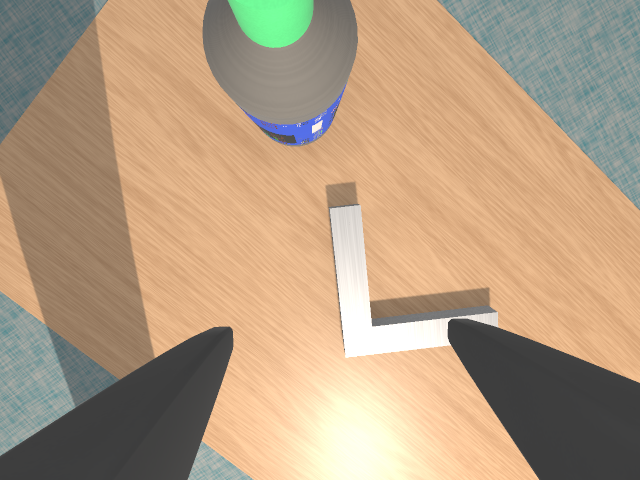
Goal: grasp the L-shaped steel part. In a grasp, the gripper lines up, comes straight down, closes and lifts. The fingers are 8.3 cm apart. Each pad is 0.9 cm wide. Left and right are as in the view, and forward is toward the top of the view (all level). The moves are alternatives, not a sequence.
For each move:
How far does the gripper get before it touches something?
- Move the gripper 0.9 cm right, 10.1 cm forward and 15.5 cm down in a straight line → About 13.6 cm
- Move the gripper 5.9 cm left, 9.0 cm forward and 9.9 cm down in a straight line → About 12.5 cm
